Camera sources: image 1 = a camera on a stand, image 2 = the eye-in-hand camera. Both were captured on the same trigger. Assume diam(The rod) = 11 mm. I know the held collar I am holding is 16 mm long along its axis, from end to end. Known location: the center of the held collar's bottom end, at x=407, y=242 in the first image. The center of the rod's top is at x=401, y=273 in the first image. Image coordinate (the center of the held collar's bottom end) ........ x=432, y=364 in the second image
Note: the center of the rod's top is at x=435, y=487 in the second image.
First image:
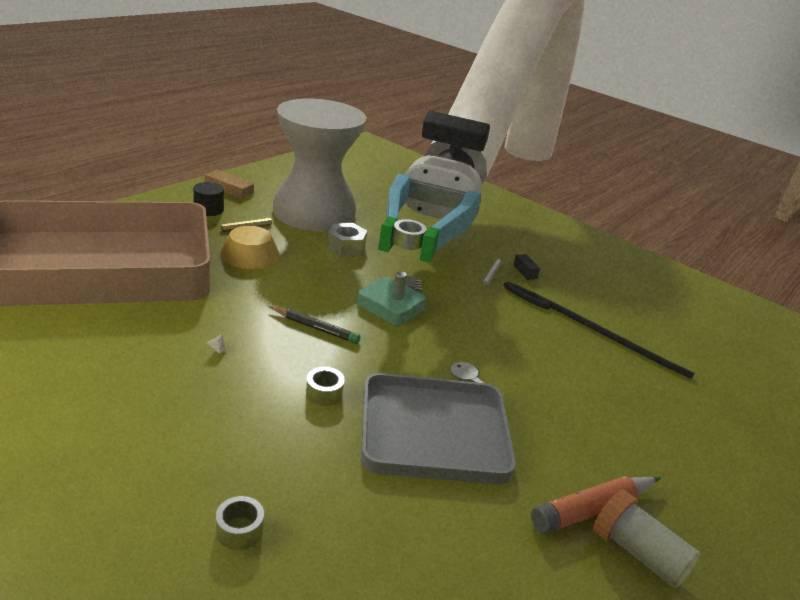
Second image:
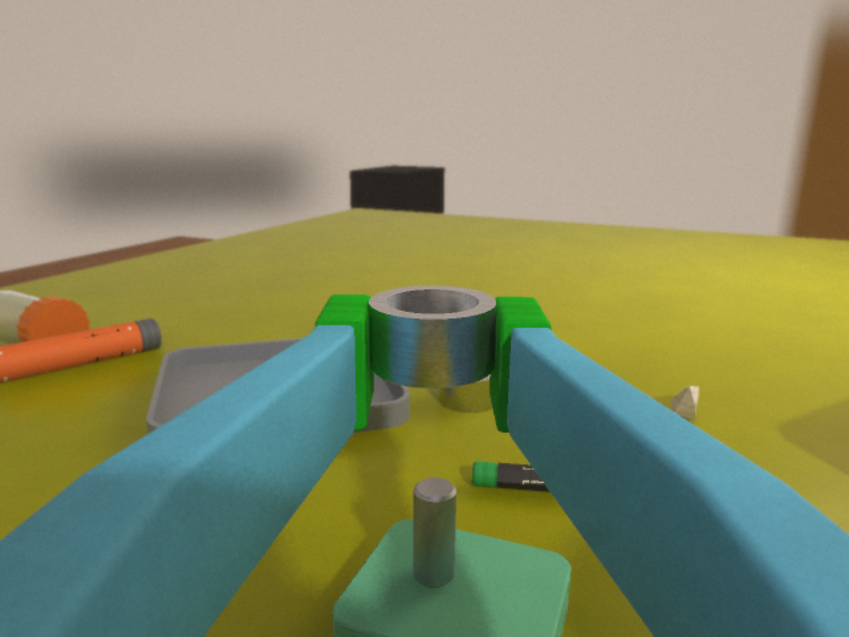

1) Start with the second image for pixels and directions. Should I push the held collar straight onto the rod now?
Yes. It's lined up and straight, so slide it straight on.
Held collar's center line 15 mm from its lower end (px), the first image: x=410, y=227
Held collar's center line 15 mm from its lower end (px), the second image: x=432, y=304
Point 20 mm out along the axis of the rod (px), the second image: x=436, y=415
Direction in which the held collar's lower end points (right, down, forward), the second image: [0.00, 0.96, 0.29]
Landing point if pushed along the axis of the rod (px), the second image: x=430, y=489
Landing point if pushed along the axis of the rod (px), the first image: x=402, y=273
